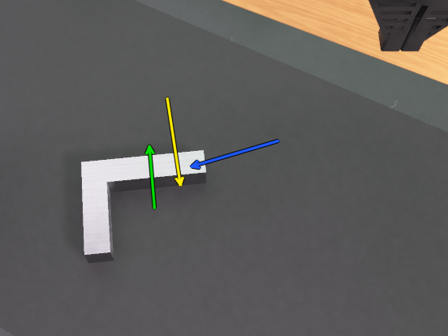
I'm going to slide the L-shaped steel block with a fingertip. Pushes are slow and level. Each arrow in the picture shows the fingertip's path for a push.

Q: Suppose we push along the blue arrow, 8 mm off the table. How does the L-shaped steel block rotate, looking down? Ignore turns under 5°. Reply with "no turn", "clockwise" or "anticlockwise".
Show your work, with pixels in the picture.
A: The push goes from (277, 140) to (192, 166).
In the picture, it goes mostly left.
The center of mass is at (127, 190).
The push's line passes through the center of mass.
Pushing left, through the center of mass, slides it with almost no turn.
Answer: no turn
